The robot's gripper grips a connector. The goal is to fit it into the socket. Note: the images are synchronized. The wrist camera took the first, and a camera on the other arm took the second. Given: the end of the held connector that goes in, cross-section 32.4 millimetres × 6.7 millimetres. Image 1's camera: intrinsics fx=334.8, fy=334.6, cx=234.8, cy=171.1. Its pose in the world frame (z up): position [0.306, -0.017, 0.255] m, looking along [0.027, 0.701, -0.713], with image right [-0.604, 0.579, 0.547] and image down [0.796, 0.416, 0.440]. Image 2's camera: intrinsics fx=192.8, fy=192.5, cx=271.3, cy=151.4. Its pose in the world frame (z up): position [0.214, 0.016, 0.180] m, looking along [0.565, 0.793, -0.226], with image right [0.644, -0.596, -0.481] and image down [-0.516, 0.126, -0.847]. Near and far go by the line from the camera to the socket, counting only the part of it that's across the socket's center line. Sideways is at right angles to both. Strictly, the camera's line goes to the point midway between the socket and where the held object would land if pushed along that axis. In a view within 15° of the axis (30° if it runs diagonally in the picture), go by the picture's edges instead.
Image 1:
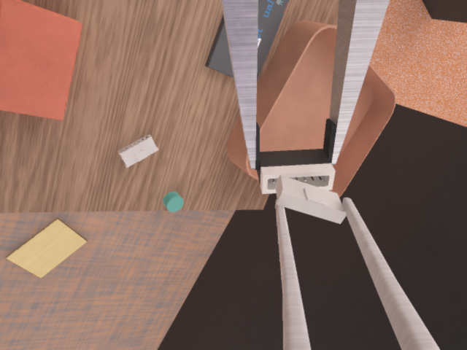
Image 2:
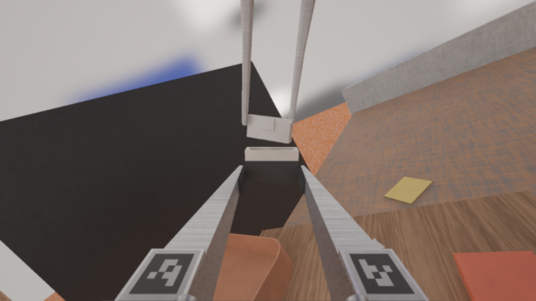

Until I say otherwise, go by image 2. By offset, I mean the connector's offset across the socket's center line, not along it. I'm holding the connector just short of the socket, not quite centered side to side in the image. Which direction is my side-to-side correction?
Rightward.

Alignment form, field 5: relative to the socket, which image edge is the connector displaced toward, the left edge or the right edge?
Left edge

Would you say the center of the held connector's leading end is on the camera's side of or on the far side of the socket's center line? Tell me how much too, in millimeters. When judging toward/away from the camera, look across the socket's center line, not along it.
Camera's side, 1 mm

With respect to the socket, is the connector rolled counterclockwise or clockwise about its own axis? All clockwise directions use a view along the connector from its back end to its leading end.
Clockwise

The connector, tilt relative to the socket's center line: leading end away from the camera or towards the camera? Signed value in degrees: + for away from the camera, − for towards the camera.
2

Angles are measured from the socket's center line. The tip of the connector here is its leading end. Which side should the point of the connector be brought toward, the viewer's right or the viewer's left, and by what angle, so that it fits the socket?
The viewer's right, 5°

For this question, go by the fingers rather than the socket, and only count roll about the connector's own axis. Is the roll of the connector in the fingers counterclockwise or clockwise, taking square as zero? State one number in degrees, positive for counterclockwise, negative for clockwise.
-21

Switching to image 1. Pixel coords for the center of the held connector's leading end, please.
(306, 189)

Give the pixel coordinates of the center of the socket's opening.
(298, 182)

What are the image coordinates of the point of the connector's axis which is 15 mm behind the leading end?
(311, 207)

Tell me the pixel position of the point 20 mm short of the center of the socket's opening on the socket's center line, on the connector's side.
(308, 206)

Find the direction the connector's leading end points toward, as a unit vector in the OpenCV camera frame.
[0.01, -0.53, 0.85]

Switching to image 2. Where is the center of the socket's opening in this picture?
(271, 148)

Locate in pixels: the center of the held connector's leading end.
(268, 139)

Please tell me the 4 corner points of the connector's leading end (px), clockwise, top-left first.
(246, 136), (250, 135), (291, 142), (288, 143)

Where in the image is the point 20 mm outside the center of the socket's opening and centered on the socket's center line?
(271, 121)

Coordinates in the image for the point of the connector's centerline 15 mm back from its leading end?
(270, 118)

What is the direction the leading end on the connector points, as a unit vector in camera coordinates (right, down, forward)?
[-0.09, 0.96, 0.26]

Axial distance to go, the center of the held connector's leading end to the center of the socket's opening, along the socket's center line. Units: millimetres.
7 mm

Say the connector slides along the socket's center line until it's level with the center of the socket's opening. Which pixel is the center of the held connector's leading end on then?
(268, 149)

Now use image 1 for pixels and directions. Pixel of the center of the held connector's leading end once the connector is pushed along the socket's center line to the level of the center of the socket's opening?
(302, 181)

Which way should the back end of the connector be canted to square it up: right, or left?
It should be canted right.

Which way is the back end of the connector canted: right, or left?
It's canted left.
